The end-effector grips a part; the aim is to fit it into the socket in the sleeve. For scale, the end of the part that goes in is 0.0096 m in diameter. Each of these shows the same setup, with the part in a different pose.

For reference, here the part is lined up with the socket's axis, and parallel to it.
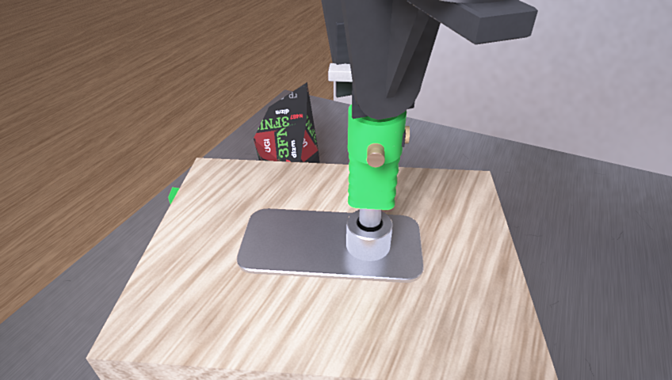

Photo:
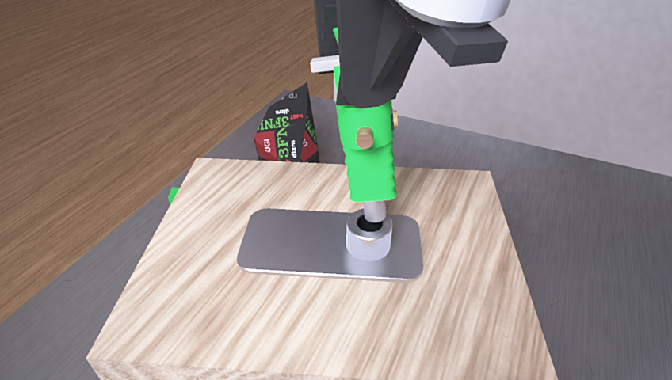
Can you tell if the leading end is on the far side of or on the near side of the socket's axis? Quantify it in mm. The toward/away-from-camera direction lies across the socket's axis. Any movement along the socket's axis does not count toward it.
1 mm to the far side

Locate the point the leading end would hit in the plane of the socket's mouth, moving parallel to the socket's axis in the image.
[374, 221]

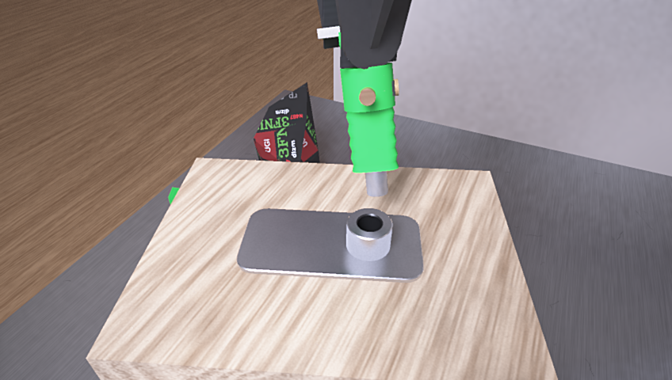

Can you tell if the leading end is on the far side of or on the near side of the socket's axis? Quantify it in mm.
8 mm to the far side

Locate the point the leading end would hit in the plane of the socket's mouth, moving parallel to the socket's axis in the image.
[376, 211]

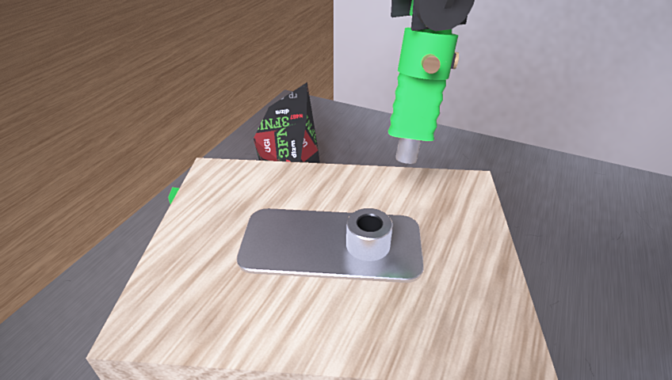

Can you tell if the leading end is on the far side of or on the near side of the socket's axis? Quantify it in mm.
22 mm to the far side

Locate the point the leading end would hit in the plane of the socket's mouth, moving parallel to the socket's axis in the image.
[401, 195]

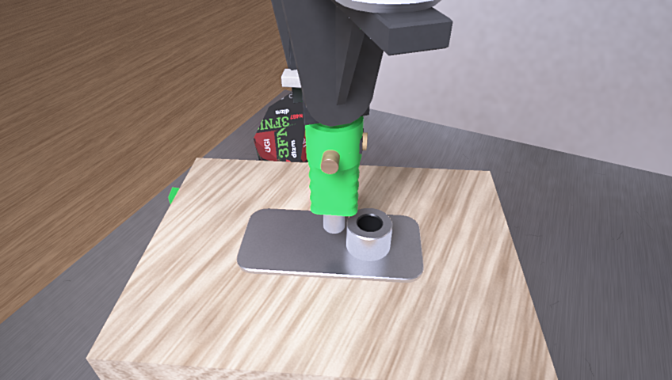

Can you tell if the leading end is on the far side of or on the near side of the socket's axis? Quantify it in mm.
4 mm to the near side

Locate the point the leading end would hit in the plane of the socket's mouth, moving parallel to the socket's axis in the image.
[334, 226]

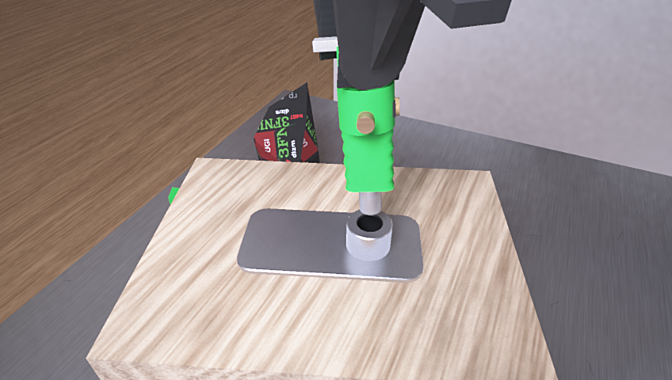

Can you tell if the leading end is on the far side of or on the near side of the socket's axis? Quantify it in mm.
2 mm to the near side

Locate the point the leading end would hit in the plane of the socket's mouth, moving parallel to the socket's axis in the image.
[369, 226]

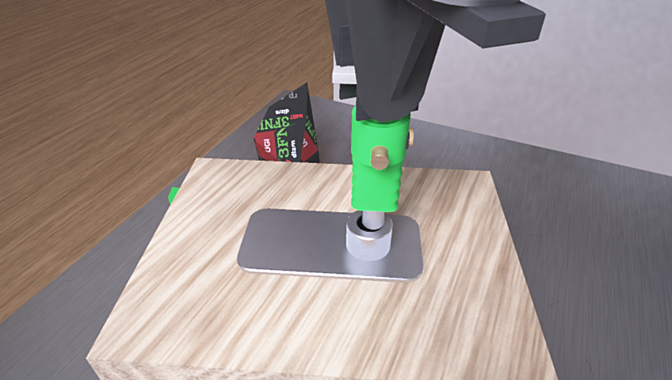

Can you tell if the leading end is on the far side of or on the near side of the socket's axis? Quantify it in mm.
1 mm to the near side

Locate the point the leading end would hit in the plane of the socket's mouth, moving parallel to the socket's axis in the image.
[372, 224]

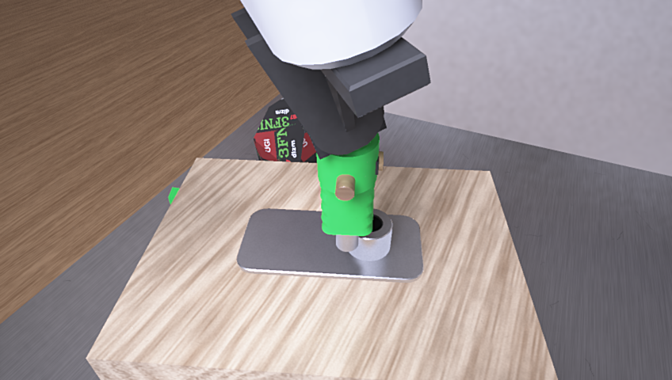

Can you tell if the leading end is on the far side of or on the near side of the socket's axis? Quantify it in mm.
15 mm to the near side

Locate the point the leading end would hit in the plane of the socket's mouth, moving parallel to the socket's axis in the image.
[347, 246]
